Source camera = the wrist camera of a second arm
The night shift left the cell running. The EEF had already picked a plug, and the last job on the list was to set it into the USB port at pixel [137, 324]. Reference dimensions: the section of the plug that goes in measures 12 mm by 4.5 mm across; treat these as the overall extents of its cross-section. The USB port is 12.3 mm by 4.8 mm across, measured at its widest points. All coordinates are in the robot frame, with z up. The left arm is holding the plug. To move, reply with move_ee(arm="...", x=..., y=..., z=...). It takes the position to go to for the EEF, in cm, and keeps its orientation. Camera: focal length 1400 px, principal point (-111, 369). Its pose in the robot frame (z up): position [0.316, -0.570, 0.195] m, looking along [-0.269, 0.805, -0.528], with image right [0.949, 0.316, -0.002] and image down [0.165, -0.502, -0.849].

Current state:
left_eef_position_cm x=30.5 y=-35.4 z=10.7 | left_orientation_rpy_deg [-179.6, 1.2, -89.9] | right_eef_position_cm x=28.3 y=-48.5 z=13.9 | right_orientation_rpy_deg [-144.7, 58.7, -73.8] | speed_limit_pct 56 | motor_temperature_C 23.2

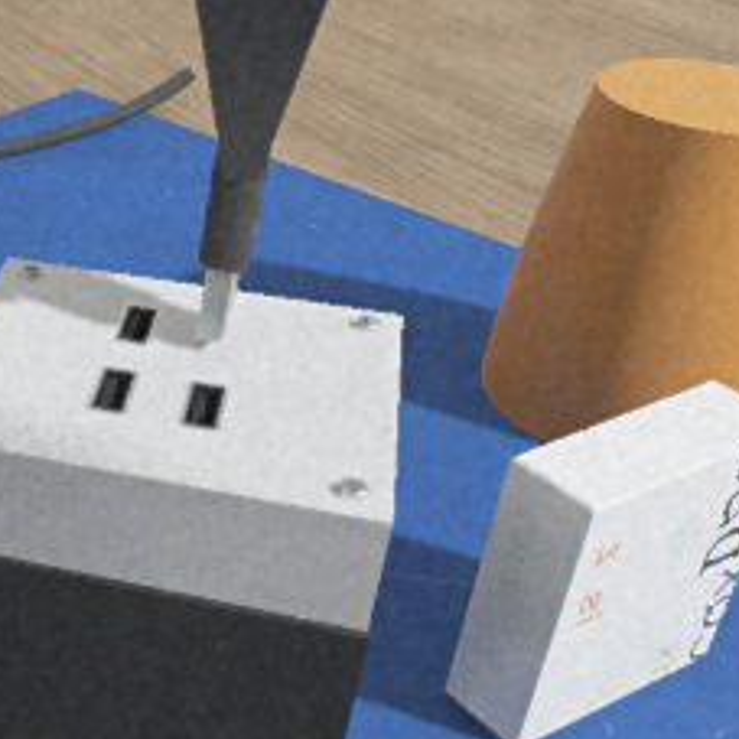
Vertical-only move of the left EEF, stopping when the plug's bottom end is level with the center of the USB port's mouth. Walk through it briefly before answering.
Now at x=30.5 y=-35.4 z=10.7
Move by x=0.0 y=0.0 z=-0.1
x: 30.5 + 0.0 = 30.5
y: -35.4 + 0.0 = -35.4
z: 10.7 - 0.1 = 10.6
Final answer: move_ee(arm="left", x=30.5, y=-35.4, z=10.6)
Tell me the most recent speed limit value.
56%
